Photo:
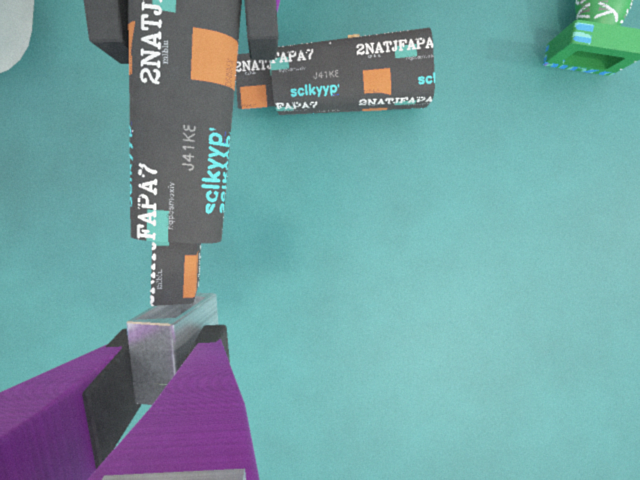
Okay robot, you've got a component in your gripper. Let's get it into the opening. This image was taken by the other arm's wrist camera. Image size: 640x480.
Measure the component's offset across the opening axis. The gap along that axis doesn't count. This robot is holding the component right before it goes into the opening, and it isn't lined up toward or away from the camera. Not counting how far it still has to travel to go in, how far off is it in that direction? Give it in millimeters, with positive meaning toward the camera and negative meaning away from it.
+11 mm
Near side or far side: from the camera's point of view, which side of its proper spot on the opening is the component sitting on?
Near side
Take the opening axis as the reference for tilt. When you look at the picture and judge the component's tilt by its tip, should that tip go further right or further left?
The tip should go further right.
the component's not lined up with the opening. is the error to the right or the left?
to the right
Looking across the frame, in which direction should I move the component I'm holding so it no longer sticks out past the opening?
To the left.
